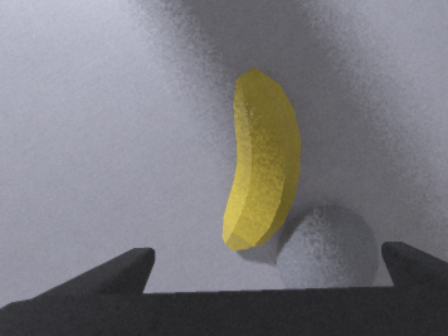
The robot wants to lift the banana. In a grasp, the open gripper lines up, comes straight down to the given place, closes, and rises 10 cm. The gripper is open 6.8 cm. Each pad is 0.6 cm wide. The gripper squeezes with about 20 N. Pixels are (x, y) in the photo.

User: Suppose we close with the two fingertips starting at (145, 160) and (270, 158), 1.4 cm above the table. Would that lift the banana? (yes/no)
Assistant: no
